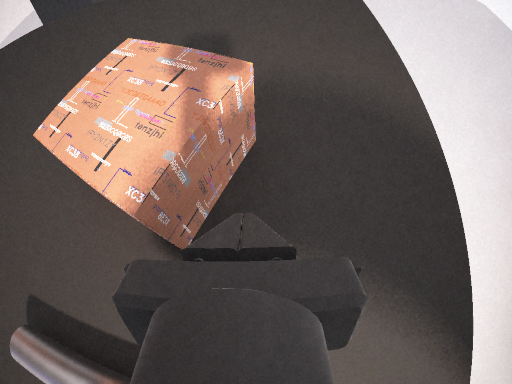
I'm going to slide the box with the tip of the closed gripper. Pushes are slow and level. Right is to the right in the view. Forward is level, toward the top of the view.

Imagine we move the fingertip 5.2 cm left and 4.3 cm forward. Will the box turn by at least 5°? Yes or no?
No
